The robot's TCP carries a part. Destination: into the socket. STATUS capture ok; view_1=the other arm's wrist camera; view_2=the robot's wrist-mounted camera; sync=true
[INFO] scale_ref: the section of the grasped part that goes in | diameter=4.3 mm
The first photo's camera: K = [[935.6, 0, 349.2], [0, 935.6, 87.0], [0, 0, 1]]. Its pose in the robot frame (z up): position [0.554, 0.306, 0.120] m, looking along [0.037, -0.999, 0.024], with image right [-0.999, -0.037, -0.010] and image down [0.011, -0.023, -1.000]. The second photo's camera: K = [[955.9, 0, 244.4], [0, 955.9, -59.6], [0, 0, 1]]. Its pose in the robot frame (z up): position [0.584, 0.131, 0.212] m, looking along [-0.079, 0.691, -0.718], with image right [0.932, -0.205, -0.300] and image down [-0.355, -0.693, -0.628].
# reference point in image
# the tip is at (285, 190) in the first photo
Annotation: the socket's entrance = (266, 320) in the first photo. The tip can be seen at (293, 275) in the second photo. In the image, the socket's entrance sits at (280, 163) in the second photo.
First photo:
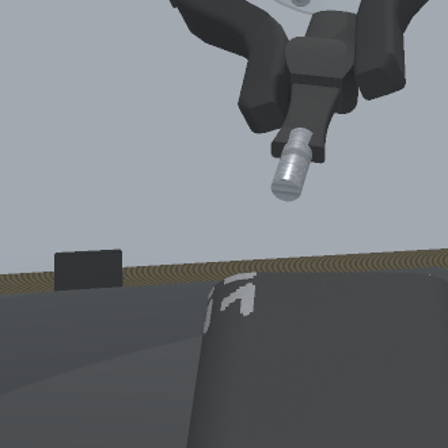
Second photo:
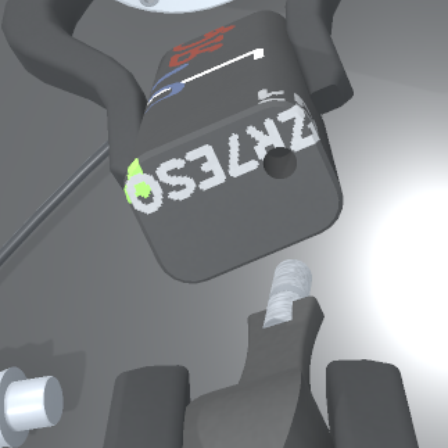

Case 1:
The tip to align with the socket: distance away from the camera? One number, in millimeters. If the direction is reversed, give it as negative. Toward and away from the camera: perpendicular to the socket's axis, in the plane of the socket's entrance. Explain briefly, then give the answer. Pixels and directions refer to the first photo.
The first photo: tip at (285, 190), socket at (266, 320)
The second photo: tip at (293, 275), socket at (280, 163)
Let g be the gap along the axis, d the offset away from the first photo's camera, and s the offset to the right in the first photo
s ≈ 1.2 mm
In the first photo it looks 17.3 mm out along the axis: 0.78 g - 0.63 d = 17.3
In the second photo it looks 12.4 mm out along the axis: 0.37 g + 0.86 d + 0.35 s = 12.4
Solving: g = 24.8 mm, d = 3.3 mm
Answer: -3.3

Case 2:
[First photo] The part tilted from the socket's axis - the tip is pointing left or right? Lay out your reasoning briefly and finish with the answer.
Tip at (285, 190)
30 mm back along its center line: (325, 65)
If it were straight, that would be at (294, 63)
The difference has a component of 30.8 px right
At about 6.17 px/mm, that's 30.8 / 6.17 = 5.0 mm
Its rear end leans asin(5.0 / 30) = 10° that way, so its tip points left
Answer: left
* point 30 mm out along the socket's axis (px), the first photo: (280, 147)
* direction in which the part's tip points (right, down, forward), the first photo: [-0.16, 0.59, -0.79]
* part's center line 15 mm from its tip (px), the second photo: (278, 360)
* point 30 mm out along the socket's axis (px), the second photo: (291, 268)
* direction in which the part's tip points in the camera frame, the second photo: [0.15, -0.21, 0.97]
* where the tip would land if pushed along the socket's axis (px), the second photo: (283, 186)
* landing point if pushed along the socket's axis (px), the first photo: (275, 339)

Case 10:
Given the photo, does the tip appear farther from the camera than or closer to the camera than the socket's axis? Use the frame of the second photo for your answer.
farther

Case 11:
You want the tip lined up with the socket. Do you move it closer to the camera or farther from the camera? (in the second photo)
closer
